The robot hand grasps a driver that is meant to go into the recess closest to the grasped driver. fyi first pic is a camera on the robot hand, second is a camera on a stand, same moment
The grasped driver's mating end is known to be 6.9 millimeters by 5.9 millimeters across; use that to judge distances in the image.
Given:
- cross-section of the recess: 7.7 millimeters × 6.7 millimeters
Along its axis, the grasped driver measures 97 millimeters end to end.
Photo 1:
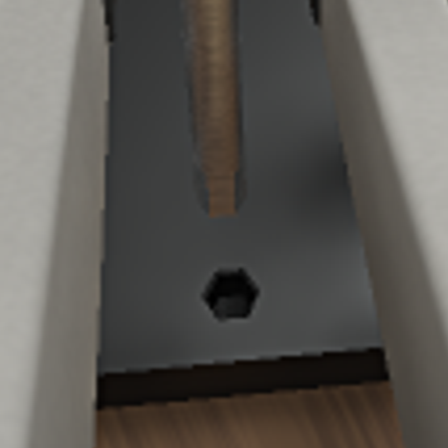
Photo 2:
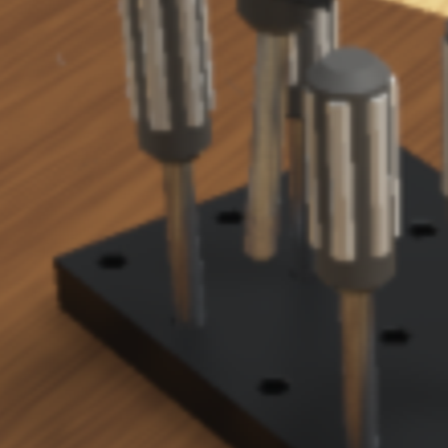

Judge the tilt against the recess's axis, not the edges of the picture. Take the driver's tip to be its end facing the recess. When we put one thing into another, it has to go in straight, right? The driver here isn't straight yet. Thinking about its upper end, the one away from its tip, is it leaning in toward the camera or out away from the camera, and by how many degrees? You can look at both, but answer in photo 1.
Out away from the camera, 7 degrees.
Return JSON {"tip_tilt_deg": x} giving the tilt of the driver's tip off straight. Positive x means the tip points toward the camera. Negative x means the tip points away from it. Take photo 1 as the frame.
{"tip_tilt_deg": 7}
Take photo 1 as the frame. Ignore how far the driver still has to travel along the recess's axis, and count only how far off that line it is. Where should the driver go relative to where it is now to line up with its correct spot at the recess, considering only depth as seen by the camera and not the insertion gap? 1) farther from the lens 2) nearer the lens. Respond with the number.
1
